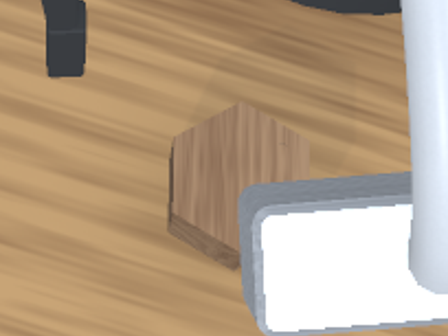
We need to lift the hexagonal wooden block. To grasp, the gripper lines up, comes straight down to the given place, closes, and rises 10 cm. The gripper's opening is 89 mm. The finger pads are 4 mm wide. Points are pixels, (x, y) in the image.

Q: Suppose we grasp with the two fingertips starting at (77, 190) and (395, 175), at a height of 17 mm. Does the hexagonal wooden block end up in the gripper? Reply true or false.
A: true
